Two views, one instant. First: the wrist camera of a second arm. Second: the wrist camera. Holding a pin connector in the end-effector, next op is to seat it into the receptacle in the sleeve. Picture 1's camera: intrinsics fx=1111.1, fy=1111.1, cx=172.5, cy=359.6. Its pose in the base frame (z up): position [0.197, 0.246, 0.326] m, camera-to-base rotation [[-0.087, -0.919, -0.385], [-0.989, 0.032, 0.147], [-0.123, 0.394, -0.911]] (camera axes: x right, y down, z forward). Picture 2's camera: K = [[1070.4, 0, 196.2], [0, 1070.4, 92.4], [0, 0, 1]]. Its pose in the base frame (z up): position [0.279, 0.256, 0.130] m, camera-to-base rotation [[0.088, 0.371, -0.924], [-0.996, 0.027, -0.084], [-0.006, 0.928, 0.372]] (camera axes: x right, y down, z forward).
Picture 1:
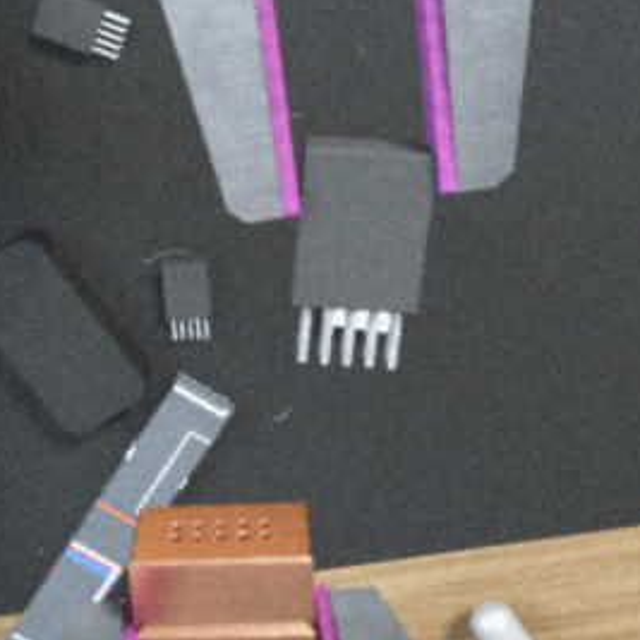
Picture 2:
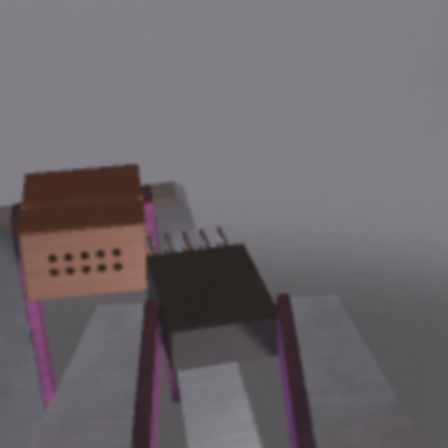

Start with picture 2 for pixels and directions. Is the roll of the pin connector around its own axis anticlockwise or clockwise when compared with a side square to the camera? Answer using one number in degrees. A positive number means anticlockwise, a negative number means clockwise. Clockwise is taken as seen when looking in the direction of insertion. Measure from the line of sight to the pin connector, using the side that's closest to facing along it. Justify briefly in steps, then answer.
Across its tip, its midline runs from (145, 246) to (222, 236)
Square to the camera, that would run from (148, 256) to (220, 226)
So it's rolled about 18° clockwise
So: -18

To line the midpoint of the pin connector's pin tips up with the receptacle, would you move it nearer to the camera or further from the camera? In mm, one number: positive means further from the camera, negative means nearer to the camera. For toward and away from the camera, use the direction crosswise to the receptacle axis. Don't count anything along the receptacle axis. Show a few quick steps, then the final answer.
Picture 2: tip at (184, 241), receptacle at (85, 262)
Picture 1: tip at (345, 359), receptacle at (221, 530)
Let g be the gap along the axis, d the offset away from picture 2's camera, and s the offset to the right in picture 2
s ≈ 15.1 mm
In picture 2 it looks -2.7 mm out along the axis: 0.5 g + 0.86 d - 0.08 s = -2.7
In picture 1 it looks 18.7 mm out along the axis: 0.86 g - 0.51 d - 0.03 s = 18.7
Solving: g = 15.8 mm, d = -10.9 mm
So: +10.9

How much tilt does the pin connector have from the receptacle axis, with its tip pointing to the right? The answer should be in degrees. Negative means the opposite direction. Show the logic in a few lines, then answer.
Tip at (184, 241)
20 mm back along its center line: (216, 320)
If it were straight, that would be at (198, 319)
The difference has a component of 18.3 px to the right
At about 7.96 px/mm, that's 18.3 / 7.96 = 2.3 mm
Its rear end leans asin(2.3 / 20) = 7° that way, so its tip points to the left
So: -7

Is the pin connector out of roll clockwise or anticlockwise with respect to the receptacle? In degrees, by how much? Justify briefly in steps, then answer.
Across its tip, its midline runs from (145, 246) to (222, 236)
Matched to the receptacle, that would run from (146, 247) to (222, 236)
So it's rolled about 1° clockwise
So: clockwise, 1°

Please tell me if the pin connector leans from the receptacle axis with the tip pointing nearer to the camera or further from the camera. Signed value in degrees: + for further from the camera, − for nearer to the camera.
-1

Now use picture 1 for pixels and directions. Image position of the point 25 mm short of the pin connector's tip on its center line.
(369, 145)

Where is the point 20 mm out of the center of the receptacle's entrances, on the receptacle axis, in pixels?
(210, 368)

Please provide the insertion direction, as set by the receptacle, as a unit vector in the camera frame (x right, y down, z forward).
[0.07, 0.92, 0.38]

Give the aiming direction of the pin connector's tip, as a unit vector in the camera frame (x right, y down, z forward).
[-0.04, 0.91, 0.41]

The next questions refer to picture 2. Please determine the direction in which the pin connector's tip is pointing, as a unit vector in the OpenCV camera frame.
[-0.21, -0.37, 0.90]

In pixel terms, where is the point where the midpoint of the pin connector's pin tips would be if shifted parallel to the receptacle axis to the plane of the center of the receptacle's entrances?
(175, 192)

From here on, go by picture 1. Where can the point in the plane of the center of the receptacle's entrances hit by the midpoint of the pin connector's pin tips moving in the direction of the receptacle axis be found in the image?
(347, 479)
